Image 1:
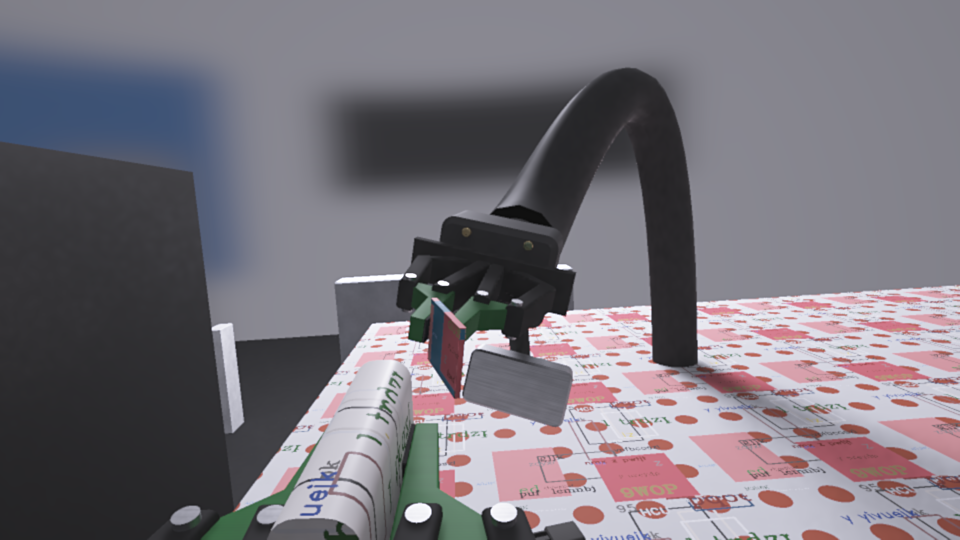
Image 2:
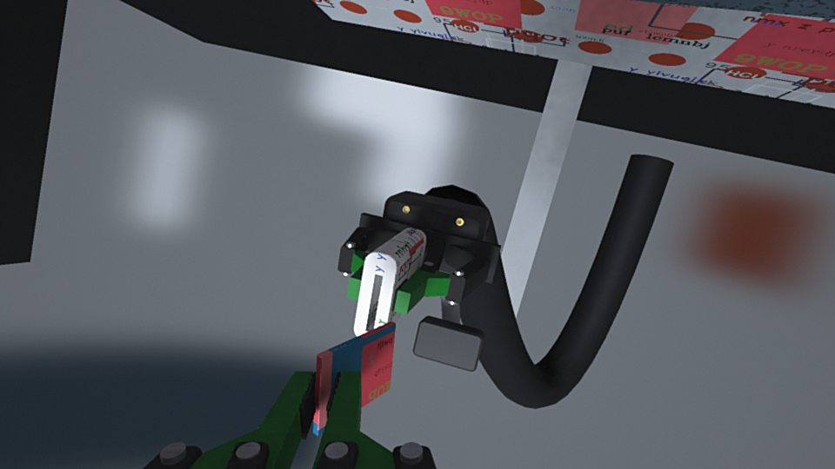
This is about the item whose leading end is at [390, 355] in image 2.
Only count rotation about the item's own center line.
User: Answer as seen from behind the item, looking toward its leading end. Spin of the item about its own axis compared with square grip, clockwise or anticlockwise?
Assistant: clockwise
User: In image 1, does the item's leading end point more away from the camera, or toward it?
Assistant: toward
